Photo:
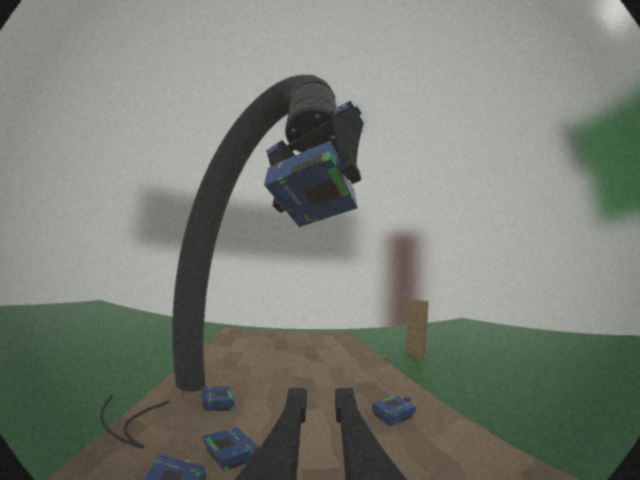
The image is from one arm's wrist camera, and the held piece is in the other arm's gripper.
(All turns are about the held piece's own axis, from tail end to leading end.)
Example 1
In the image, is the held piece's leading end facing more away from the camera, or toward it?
toward
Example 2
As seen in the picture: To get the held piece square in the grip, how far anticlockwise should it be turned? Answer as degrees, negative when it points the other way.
+8
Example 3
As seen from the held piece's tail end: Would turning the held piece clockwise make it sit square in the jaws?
yes
